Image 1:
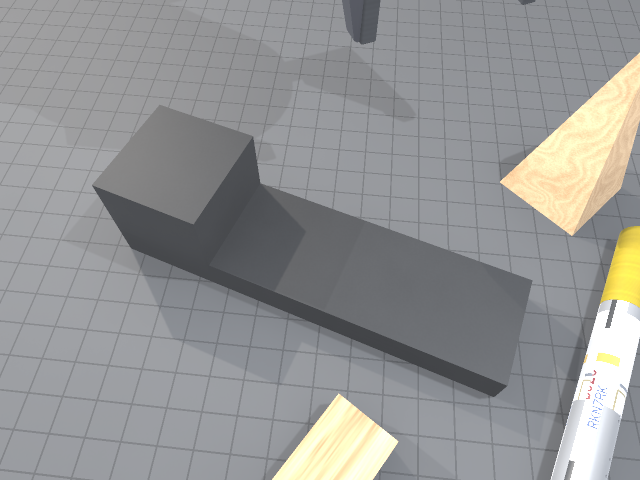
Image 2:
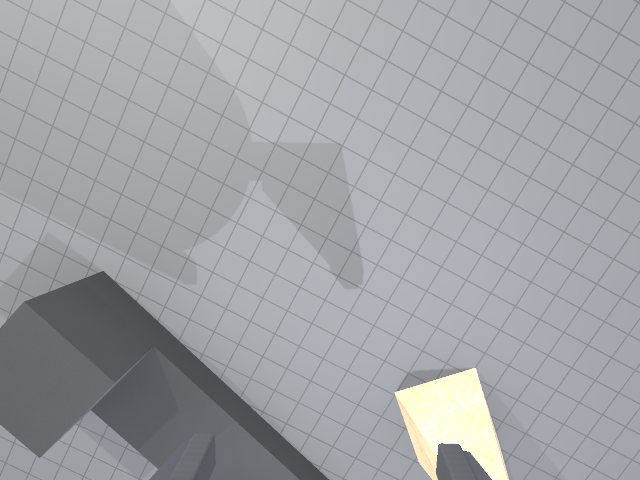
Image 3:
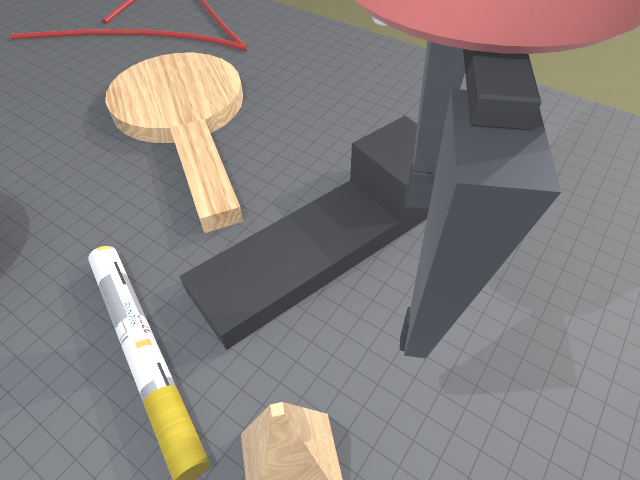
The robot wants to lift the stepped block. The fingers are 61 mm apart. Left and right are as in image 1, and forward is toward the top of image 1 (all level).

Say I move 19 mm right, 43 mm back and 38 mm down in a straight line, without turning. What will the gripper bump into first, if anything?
Nothing
